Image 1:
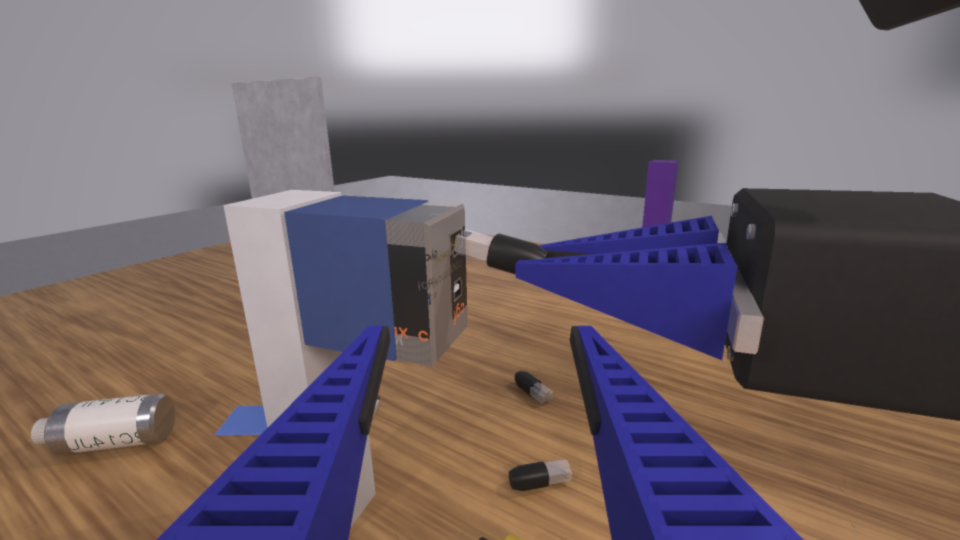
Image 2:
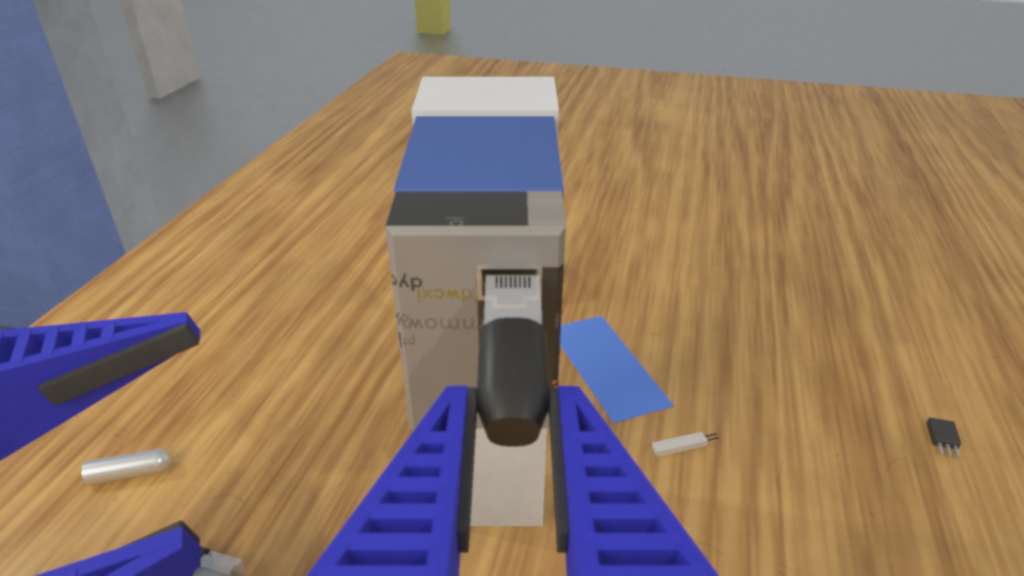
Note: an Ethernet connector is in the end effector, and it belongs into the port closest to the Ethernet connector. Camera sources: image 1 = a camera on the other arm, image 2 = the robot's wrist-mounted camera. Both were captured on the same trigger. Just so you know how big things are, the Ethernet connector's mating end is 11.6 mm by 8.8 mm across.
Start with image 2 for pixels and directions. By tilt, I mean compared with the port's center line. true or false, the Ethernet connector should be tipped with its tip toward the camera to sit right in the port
false
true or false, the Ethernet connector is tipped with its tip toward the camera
true
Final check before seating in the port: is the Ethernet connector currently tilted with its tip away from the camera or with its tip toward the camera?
It is tilted with its tip 11° toward the camera.
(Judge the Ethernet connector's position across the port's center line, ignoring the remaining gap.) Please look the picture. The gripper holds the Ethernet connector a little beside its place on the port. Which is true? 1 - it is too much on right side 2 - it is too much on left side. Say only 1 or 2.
1
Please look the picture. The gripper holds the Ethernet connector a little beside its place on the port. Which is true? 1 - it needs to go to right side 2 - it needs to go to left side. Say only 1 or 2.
2
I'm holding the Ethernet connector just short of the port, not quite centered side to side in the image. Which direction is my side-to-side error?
Rightward.
